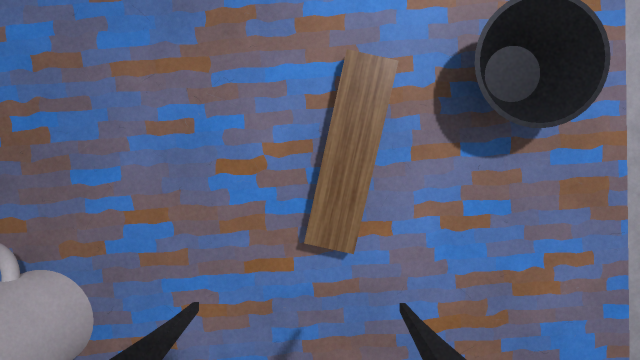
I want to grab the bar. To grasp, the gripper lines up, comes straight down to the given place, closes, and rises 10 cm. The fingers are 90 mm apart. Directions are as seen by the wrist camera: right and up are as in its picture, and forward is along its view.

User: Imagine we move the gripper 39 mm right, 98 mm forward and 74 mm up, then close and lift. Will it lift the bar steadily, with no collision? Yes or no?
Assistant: Yes

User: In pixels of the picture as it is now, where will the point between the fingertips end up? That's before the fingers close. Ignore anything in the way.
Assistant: (357, 158)
